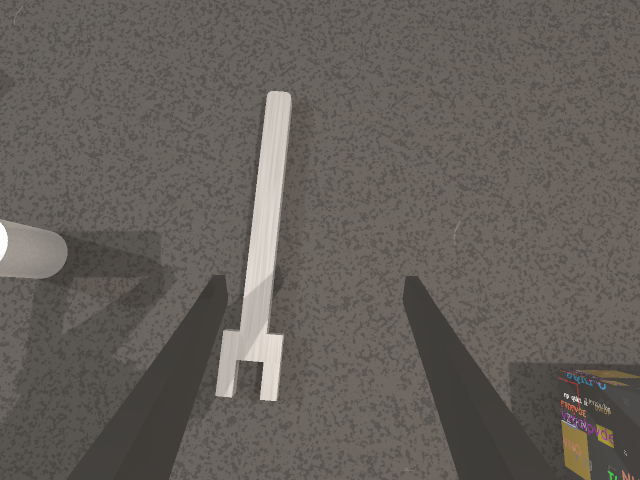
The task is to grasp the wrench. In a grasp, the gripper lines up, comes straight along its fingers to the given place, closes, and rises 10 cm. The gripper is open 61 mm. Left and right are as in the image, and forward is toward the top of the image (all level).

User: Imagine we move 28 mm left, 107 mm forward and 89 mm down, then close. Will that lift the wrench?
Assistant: No

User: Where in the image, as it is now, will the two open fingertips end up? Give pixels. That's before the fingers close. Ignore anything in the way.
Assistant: [224, 121] and [319, 122]

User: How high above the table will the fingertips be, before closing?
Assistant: 20 mm
